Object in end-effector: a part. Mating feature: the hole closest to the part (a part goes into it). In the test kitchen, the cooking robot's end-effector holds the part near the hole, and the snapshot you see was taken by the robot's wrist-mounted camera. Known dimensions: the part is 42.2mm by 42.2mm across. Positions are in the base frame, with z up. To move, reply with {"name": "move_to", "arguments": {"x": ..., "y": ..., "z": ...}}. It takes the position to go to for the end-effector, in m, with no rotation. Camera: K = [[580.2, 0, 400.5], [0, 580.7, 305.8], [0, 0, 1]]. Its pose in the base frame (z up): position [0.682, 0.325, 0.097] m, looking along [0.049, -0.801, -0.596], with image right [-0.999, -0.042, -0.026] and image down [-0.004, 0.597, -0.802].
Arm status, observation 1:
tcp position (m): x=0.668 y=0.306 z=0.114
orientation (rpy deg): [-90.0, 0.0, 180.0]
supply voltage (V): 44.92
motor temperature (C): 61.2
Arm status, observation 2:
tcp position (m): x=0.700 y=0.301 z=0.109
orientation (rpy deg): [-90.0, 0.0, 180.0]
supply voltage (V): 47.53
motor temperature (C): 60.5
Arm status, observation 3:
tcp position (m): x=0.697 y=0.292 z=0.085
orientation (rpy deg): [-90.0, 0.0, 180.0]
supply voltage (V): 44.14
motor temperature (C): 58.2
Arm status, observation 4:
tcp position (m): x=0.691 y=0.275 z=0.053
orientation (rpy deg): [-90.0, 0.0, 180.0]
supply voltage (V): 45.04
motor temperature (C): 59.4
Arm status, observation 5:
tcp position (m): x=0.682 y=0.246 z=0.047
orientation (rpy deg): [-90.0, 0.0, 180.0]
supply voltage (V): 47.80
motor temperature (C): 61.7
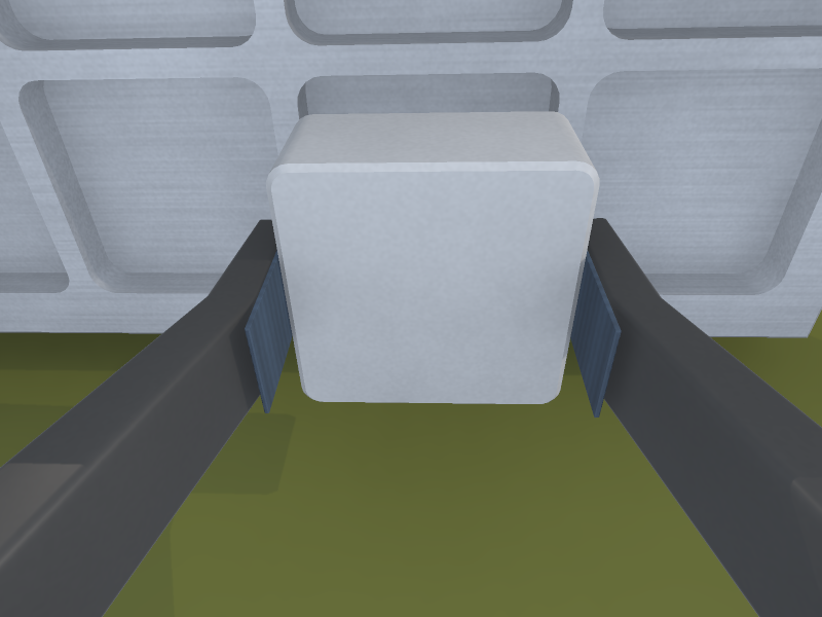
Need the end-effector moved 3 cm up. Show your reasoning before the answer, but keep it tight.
Now at x=0.682 y=0.246 z=0.047
Move by x=0.000 y=0.000 z=0.030
x: 0.682 + 0.000 = 0.682
y: 0.246 + 0.000 = 0.246
z: 0.047 + 0.030 = 0.077
Final answer: {"name": "move_to", "arguments": {"x": 0.682, "y": 0.246, "z": 0.077}}

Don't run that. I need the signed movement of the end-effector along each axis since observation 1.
x=0.014 y=-0.060 z=-0.067

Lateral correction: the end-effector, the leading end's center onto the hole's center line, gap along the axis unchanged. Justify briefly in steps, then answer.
Now at x=0.682 y=0.246 z=0.047
Move by x=0.001 y=0.000 z=0.000
x: 0.682 + 0.001 = 0.683
y: 0.246 + 0.000 = 0.246
z: 0.047 + 0.000 = 0.047
Final answer: {"name": "move_to", "arguments": {"x": 0.683, "y": 0.246, "z": 0.047}}

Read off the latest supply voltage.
47.80 V
